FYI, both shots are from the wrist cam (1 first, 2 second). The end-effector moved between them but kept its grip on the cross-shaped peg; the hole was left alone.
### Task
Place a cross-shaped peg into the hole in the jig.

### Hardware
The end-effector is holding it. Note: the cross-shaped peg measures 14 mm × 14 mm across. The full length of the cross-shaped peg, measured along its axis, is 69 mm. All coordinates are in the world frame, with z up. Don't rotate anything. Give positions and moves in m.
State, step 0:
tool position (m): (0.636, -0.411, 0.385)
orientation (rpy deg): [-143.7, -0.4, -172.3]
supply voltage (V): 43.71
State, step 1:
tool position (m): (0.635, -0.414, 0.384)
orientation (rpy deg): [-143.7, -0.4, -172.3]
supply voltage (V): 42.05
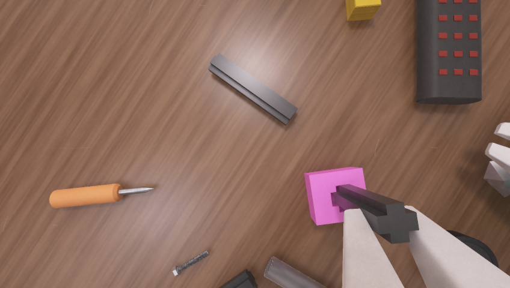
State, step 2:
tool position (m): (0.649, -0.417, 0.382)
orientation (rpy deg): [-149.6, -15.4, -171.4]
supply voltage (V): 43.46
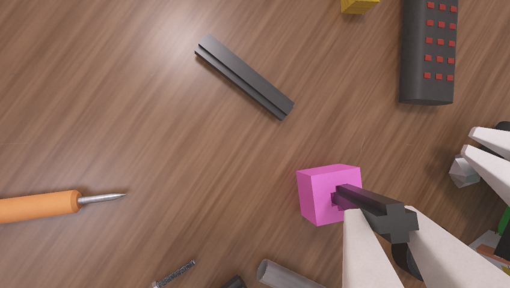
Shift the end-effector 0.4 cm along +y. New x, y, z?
(0.649, -0.413, 0.382)
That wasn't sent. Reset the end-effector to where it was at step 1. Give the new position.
(0.635, -0.414, 0.384)
